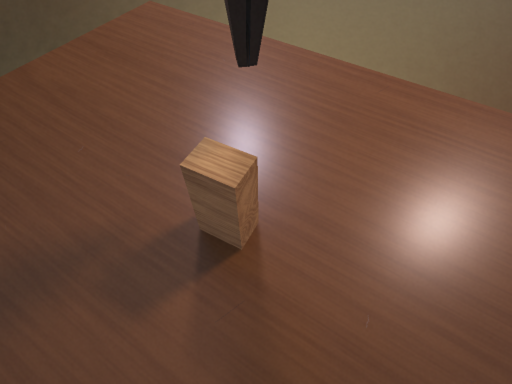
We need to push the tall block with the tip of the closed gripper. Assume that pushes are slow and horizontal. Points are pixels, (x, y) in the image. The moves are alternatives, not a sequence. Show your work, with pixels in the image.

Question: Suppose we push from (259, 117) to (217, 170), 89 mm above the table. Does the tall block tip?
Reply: Center of mass: (224, 197)
The push is 89 mm up, and the edge of the base is 17 mm past the center of mass.
Tipping takes table friction over about 0.2, and most tables have more.
Answer: Yes.

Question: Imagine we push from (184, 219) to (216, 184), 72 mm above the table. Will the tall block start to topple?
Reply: Center of mass: (224, 197)
The push is 72 mm up, and the edge of the base is 17 mm past the center of mass.
Tipping takes table friction over about 0.2, and most tables have more.
Answer: Yes.
